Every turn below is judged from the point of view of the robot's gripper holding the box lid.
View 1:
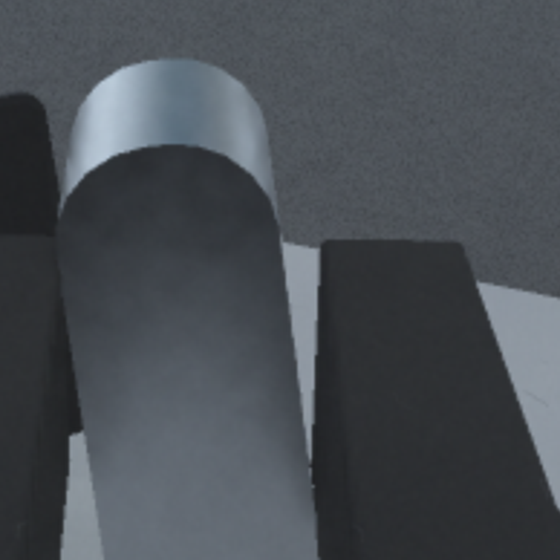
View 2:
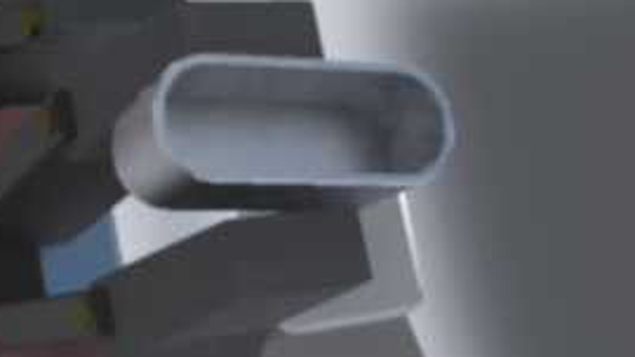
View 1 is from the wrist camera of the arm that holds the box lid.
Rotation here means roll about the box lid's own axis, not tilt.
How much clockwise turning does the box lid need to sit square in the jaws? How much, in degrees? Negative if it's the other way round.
+8

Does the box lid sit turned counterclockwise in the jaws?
Yes

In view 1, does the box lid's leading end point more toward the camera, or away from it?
Away
